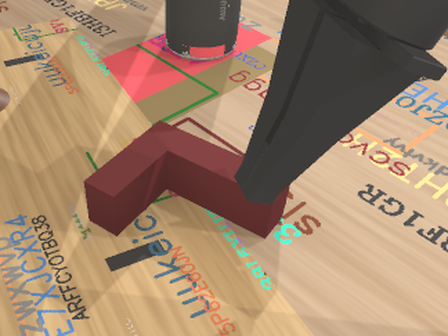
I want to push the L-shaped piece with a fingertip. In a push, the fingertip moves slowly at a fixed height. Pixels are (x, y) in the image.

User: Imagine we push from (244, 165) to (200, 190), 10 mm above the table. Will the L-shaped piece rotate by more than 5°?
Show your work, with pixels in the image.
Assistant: In the image, it goes mostly left.
The center of mass is at (181, 179). Projected to the push's height, it's at (181, 187).
The push's line passes below the center of mass.
Pushing left, below the center of mass, turns it clockwise.
Answer: Yes.
